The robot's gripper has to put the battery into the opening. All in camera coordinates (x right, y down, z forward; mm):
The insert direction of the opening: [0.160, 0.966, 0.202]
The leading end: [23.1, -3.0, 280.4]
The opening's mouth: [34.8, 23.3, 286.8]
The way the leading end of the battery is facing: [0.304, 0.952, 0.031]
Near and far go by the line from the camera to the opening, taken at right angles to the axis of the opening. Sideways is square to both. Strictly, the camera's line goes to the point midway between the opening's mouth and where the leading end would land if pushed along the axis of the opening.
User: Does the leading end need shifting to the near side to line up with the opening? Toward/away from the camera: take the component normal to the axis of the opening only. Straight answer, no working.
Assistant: No
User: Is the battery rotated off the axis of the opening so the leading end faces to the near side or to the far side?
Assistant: Near side
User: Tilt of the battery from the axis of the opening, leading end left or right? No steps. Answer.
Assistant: Right
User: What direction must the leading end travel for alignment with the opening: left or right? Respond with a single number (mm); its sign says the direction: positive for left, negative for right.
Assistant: -7
